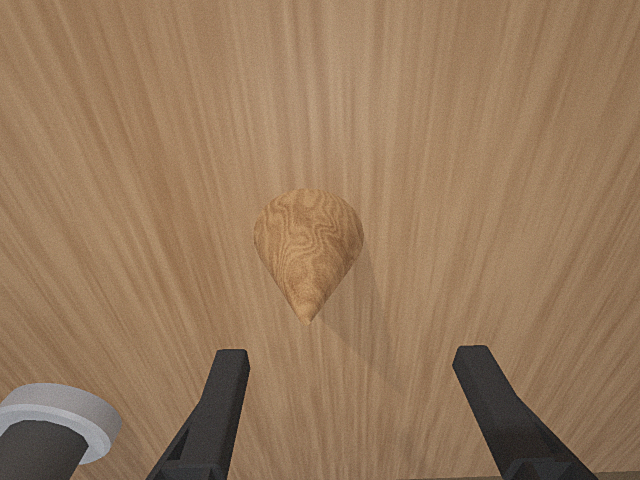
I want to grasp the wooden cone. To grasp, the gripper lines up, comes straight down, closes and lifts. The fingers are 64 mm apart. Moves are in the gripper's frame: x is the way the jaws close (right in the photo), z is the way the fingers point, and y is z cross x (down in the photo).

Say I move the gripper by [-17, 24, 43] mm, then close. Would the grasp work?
No.

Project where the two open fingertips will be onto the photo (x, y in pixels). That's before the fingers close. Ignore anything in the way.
[237, 316] and [372, 314]

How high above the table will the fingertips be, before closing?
44 mm
